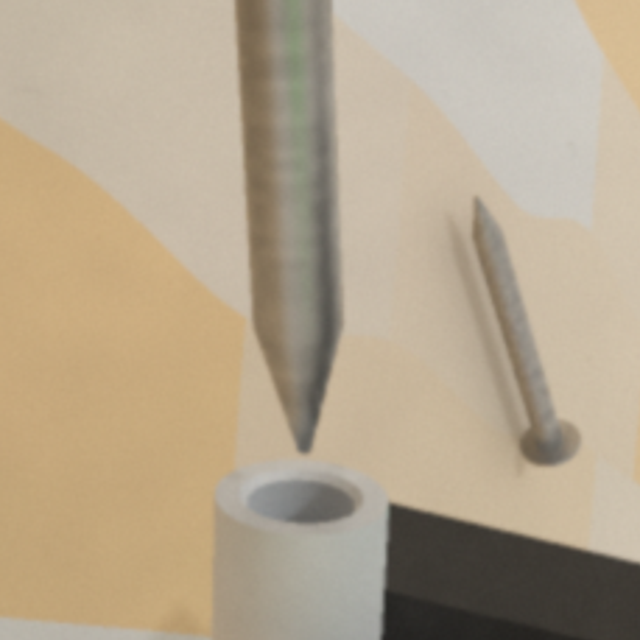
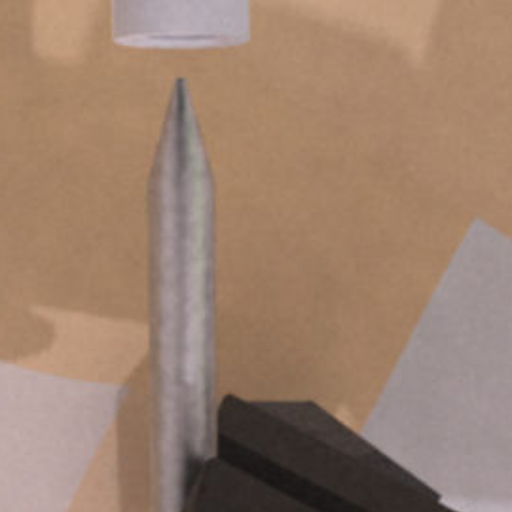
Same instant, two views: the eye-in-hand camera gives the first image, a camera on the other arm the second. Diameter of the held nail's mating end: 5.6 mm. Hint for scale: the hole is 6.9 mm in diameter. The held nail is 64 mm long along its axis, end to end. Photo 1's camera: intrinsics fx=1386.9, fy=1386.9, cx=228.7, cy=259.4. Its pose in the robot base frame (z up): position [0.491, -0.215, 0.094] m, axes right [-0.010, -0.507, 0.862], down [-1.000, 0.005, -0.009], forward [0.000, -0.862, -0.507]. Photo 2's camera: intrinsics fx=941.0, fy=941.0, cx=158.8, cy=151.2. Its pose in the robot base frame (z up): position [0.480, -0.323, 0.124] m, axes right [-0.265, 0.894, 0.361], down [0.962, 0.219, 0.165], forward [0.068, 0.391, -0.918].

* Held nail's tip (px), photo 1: [304, 451]
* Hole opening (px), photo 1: [301, 495]
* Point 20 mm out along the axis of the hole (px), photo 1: [314, 188]
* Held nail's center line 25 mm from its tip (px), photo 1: [285, 54]
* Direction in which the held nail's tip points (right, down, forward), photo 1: [0.06, 0.96, 0.27]
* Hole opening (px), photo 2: [181, 41]
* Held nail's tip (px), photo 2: [180, 77]
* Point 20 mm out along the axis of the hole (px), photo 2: [181, 286]
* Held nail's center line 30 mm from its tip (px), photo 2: [183, 437]
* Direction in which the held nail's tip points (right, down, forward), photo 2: [-0.01, -1.00, -0.08]
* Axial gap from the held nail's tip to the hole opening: 3.0 mm
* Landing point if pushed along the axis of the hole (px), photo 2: [180, 40]
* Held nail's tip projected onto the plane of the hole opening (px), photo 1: [302, 495]
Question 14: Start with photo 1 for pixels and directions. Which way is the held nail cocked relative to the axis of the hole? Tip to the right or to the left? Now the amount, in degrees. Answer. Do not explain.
Right, 5°
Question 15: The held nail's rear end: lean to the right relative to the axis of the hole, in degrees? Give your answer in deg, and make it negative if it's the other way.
-5
